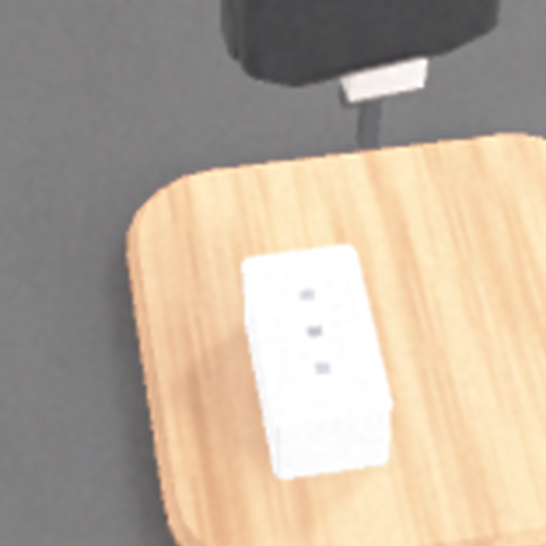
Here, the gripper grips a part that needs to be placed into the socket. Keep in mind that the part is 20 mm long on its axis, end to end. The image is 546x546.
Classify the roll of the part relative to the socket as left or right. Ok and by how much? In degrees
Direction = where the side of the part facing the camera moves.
8° right

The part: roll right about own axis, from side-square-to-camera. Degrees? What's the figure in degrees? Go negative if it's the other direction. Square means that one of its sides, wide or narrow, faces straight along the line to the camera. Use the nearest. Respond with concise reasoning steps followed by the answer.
Across its tip, its midline runs from [340, 103] to [356, 100]
Square to the camera, that would run from [340, 101] to [357, 102]
So it's rolled about 22° right
Final answer: 22

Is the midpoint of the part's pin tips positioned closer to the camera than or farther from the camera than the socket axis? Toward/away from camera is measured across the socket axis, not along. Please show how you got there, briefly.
Tip at [348, 101], socket at [314, 329]
Gap along the axis ≈ 29.2 mm
Pushed straight in, it lands at [343, 376]
Its miss has a component of 47.0 px closer to the camera
Scale that way ≈ 10.85 px/mm
Offset = 47.0 / 10.85 = 4.3 mm
Final answer: Closer

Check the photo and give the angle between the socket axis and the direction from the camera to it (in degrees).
37
